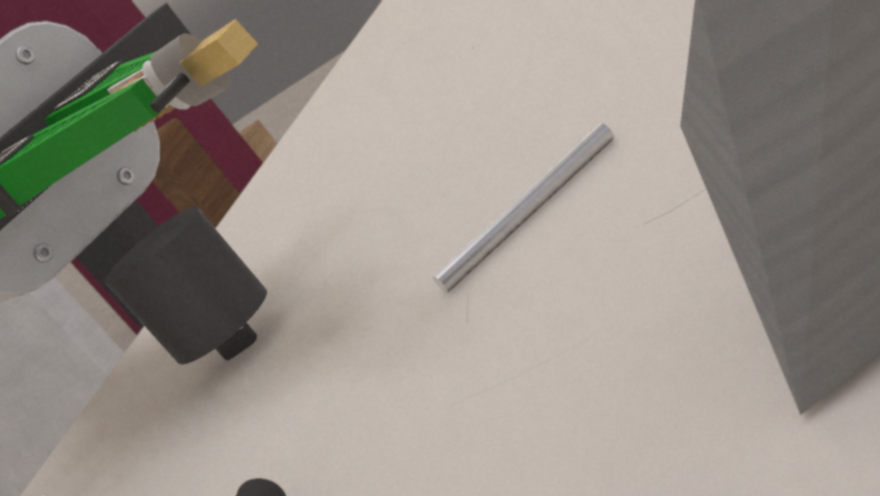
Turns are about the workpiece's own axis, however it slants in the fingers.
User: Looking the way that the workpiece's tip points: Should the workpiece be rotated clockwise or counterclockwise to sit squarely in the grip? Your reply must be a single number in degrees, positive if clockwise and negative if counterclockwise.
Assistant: -4
